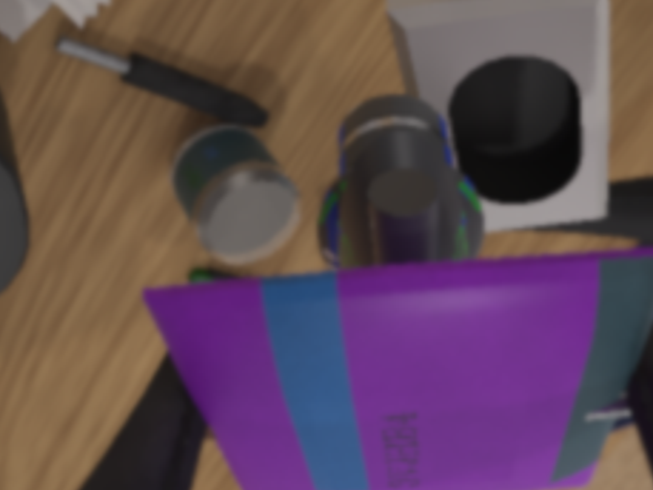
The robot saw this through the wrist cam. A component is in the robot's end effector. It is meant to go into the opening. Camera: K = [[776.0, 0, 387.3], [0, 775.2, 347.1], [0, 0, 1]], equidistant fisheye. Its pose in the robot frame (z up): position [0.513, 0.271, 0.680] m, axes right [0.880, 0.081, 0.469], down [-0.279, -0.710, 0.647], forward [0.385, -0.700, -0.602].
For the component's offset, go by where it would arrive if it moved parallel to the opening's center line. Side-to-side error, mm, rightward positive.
-21 mm
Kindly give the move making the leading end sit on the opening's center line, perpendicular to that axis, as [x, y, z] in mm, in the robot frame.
[18.0, 5.7, 10.1]
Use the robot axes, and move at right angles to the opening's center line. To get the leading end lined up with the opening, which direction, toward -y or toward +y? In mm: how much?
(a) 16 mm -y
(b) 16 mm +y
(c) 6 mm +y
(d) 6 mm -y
c
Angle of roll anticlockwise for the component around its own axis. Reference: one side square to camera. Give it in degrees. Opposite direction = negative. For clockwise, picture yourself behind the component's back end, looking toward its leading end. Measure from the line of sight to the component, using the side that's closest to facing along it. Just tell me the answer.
-1.3
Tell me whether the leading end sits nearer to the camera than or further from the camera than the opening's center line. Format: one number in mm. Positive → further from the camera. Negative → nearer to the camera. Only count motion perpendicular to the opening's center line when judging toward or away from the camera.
1
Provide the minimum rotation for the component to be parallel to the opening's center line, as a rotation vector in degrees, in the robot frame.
[1, -2, 0]
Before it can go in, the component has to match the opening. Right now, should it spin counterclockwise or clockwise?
counterclockwise
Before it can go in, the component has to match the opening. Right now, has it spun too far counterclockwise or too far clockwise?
clockwise
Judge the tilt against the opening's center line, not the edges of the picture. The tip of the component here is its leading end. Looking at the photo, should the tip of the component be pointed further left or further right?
It should be pointed further right.
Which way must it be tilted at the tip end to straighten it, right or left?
right
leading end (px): (393, 159)
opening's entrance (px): (518, 136)
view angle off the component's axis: 42.0°
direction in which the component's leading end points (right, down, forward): [-0.06, -0.83, 0.56]
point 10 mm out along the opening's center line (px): (526, 176)
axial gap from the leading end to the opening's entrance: 2 mm
